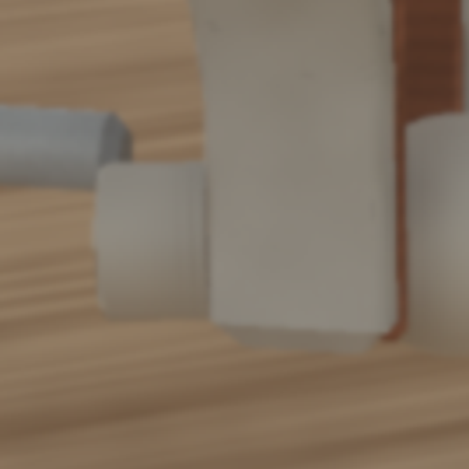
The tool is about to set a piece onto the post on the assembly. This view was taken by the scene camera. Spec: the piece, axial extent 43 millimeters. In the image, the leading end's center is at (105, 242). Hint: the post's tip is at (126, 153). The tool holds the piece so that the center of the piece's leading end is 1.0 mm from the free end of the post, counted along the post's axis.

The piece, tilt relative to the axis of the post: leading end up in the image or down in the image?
down
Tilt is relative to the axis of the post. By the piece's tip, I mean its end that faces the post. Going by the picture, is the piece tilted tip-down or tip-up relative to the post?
tip-down
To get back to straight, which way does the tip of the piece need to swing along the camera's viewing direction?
Away from the camera
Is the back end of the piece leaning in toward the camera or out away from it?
away
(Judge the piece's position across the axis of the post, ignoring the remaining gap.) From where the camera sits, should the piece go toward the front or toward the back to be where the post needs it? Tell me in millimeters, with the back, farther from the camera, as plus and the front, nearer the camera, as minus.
+7 mm
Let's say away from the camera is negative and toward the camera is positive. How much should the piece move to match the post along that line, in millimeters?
-7 mm
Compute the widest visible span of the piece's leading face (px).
157 px
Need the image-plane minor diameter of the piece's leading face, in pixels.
25 px
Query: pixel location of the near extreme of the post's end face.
(119, 152)
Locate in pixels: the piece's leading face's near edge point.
(92, 241)
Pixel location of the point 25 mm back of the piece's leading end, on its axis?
(449, 235)
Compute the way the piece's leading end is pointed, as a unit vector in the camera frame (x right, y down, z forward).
[-1.00, 0.02, 0.08]
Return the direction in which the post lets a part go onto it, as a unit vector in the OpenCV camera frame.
[-0.97, -0.06, 0.22]
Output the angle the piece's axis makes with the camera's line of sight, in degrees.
81°
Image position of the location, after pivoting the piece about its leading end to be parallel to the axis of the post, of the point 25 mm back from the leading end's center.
(442, 265)
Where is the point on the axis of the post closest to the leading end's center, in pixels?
(139, 154)
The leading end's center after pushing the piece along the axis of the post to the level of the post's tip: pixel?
(91, 241)
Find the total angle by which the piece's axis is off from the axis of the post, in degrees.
9°
